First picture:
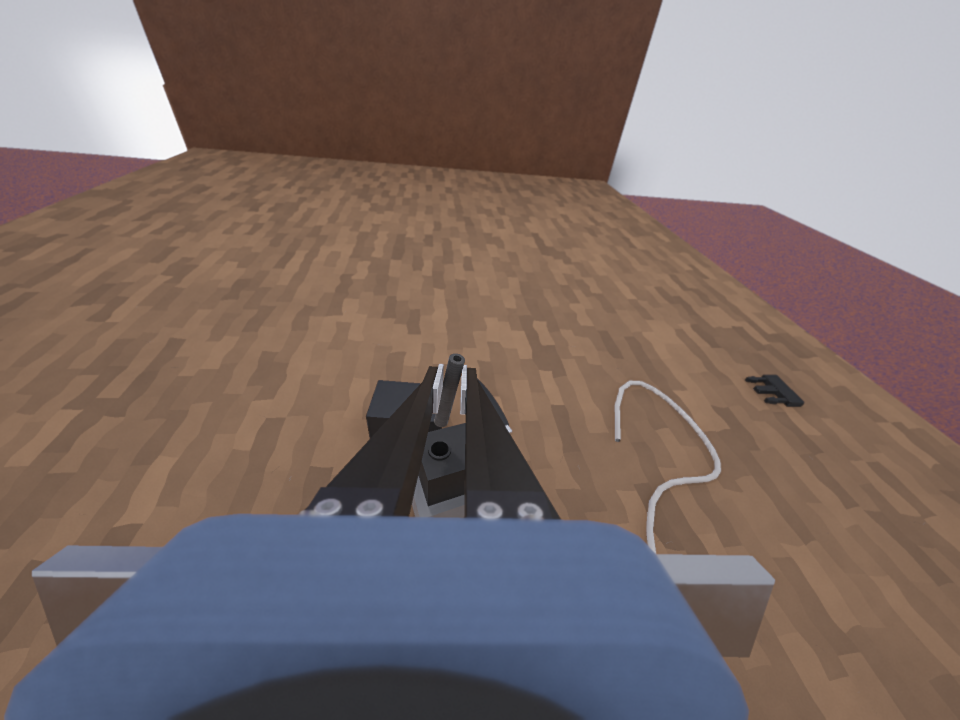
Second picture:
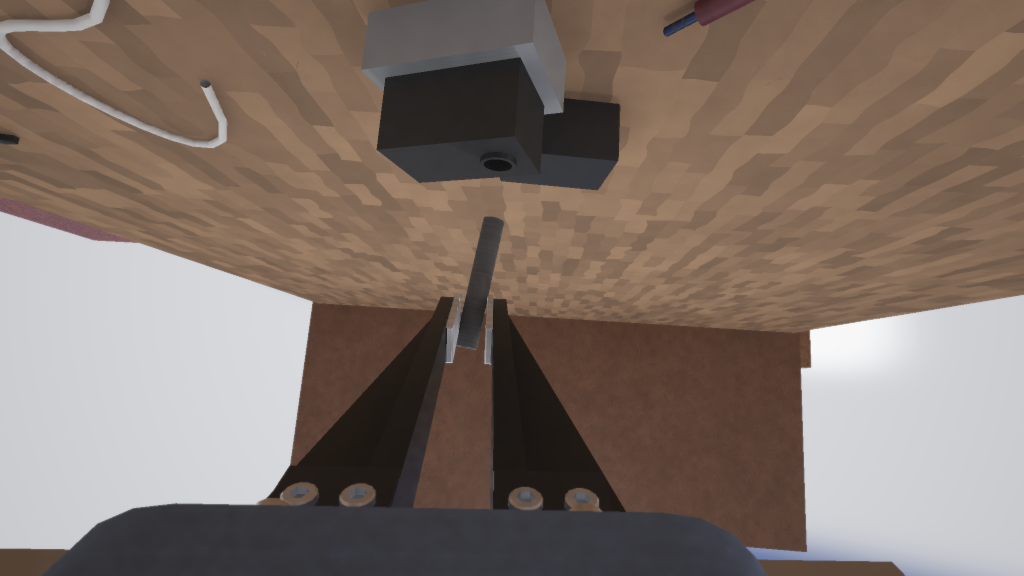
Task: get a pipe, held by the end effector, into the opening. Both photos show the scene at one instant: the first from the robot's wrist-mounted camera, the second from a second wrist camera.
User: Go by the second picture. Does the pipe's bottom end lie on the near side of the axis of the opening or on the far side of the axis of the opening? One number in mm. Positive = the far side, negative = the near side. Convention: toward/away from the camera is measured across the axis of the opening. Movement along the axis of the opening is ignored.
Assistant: 4.1

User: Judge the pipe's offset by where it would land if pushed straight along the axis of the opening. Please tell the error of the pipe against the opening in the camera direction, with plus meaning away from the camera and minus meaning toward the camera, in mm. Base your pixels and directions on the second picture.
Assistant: +4.1 mm

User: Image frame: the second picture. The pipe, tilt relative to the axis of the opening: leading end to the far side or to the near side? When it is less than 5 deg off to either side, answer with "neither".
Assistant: neither

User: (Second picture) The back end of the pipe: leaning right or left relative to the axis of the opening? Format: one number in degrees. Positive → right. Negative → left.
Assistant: -8

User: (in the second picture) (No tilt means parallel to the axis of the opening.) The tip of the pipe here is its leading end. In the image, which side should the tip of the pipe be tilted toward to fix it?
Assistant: Left
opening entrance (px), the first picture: [439, 448]
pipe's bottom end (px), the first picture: [441, 421]
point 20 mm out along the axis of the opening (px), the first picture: [440, 427]
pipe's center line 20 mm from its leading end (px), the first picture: [447, 398]
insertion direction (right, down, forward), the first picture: [-0.10, 0.76, 0.64]
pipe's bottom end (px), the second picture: [493, 220]
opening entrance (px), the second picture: [497, 165]
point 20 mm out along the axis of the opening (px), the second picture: [493, 216]
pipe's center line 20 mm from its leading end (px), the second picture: [482, 271]
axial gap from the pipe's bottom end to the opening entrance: 20.3 mm
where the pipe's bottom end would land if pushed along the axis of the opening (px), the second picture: [497, 169]
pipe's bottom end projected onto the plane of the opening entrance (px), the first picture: [440, 443]

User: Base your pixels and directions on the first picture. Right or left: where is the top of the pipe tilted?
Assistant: right

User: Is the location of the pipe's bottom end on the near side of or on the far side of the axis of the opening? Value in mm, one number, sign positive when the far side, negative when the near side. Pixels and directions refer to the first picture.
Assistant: 4.1

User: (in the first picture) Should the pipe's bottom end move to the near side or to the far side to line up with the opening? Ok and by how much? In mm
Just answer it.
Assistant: 4.1 mm to the near side
